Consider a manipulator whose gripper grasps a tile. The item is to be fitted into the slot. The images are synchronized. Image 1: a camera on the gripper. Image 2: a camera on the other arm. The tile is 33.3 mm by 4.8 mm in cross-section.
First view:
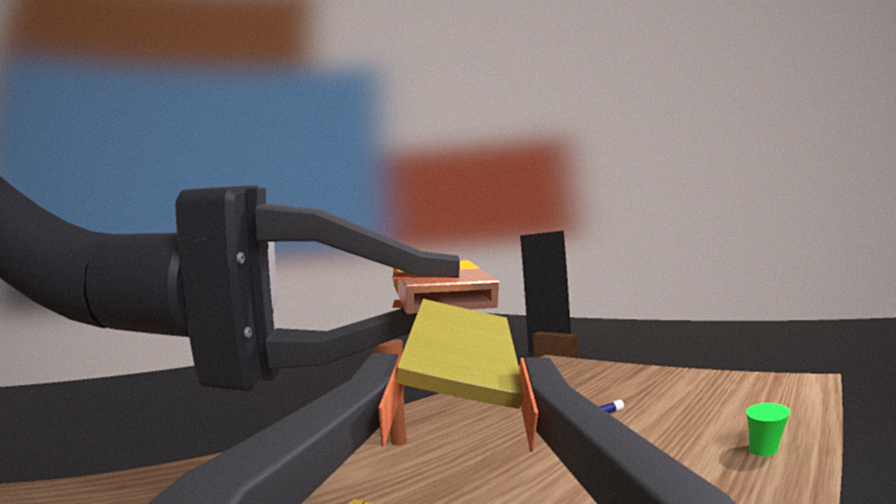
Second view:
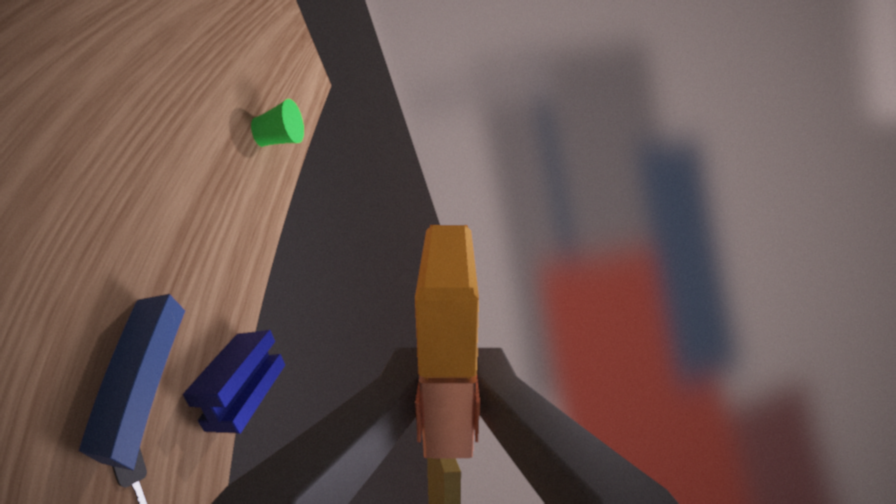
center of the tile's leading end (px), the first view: [463, 314]
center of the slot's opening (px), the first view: [453, 297]
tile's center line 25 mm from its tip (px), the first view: [462, 337]
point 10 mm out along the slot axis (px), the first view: [459, 304]
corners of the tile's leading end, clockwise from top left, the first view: [423, 298], [506, 317], [503, 328], [420, 310]
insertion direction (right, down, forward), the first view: [-0.24, -0.17, 0.96]
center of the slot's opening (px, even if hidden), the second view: [449, 405]
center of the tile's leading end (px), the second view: [441, 442]
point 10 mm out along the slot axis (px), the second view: [449, 429]
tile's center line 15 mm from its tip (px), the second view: [442, 480]
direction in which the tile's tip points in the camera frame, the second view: [0.00, -0.99, -0.10]
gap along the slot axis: 16.1 mm
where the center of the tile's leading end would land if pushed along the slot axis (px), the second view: [441, 405]
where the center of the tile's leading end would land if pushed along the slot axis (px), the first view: [453, 302]
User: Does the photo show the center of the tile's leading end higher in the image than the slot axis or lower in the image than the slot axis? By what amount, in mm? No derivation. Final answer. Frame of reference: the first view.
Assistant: 2.3 mm lower
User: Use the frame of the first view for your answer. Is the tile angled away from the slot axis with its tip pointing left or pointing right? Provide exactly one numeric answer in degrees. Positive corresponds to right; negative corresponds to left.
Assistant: 17
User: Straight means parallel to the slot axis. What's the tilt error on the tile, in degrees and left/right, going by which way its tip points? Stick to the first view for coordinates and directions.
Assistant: 17° right
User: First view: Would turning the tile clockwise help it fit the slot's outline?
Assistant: No.
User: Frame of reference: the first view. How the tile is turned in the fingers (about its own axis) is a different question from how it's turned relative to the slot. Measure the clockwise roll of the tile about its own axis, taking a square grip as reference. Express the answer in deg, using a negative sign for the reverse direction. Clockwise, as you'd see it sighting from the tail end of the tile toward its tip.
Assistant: 12
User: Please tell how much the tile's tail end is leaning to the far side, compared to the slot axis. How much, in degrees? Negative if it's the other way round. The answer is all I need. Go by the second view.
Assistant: -17
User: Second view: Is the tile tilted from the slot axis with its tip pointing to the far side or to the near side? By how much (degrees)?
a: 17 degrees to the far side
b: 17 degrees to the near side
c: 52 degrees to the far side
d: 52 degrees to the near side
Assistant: a
